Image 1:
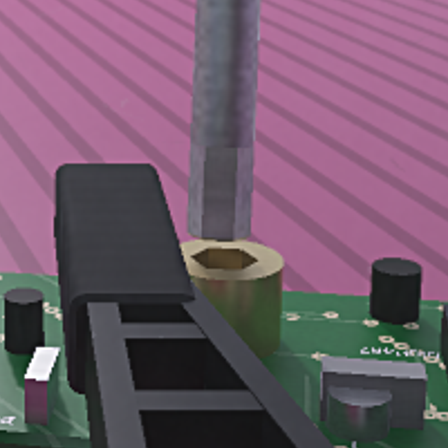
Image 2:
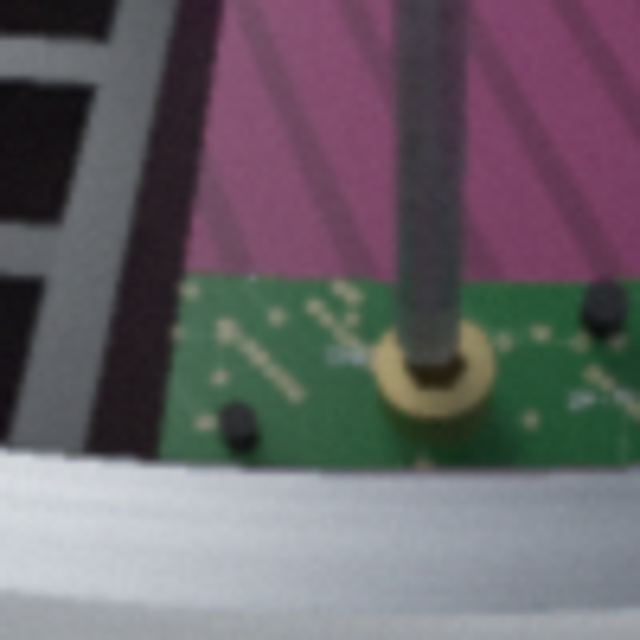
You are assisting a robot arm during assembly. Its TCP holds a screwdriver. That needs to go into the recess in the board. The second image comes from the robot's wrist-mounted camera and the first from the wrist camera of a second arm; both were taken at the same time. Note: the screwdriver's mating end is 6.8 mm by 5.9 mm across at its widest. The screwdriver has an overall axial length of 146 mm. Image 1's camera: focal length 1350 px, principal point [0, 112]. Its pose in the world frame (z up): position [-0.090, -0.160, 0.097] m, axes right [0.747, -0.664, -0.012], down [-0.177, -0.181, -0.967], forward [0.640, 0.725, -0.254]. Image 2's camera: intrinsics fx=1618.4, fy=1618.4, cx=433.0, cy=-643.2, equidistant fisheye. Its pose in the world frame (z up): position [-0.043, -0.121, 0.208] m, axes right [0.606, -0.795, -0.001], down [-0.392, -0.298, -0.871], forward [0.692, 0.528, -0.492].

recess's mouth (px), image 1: [224, 258]
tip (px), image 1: [218, 237]
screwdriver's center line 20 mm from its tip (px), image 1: [226, 50]
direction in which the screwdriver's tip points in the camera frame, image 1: [-0.03, 1.00, 0.07]
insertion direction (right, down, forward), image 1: [0.01, 0.97, 0.25]
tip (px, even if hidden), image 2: [427, 346]
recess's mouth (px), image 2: [435, 364]
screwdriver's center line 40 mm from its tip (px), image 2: [429, 85]
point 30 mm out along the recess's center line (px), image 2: [435, 230]
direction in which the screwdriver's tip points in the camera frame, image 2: [-0.01, 0.95, 0.32]
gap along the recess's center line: 1.8 mm
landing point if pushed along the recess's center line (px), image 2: [428, 353]
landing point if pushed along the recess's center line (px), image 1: [217, 253]

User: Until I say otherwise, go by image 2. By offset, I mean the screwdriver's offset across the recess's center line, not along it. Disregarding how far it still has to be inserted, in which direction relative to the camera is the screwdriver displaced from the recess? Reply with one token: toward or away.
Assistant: away

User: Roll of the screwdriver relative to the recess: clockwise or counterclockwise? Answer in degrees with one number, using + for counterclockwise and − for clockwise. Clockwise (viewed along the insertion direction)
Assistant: 1

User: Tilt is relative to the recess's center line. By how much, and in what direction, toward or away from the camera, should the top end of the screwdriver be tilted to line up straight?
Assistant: 11° toward the camera

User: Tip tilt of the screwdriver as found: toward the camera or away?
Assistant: As found, the tip is tilted 11° toward the camera.

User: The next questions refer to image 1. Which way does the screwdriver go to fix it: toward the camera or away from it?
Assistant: Toward the camera, 1.3 mm.

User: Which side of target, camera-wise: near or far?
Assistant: Far.
